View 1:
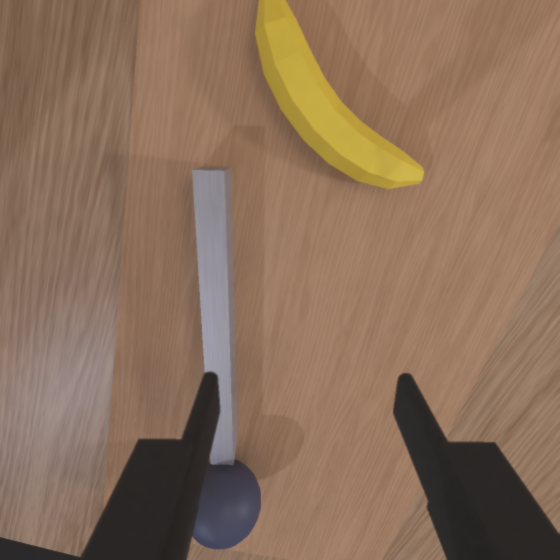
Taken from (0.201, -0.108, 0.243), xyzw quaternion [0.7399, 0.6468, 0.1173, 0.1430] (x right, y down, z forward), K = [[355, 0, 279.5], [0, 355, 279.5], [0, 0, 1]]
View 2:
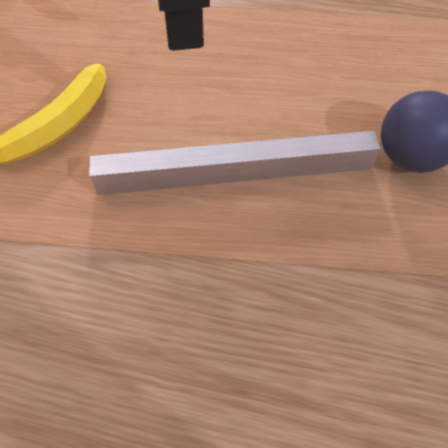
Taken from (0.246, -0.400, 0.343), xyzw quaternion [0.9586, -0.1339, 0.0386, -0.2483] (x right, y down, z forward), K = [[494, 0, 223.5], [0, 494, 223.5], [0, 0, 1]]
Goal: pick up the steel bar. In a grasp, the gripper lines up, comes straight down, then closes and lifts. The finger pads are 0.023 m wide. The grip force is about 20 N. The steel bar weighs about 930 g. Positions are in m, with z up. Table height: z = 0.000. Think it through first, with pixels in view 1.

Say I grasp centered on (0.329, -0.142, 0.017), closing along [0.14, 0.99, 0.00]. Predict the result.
Open fingertips: (211, 334) and (311, 334)
Their height above the table: 0.017 m
Way in: a finger hits the steel bar at (204, 329).
Answer: A finger hits the steel bar on the way in.
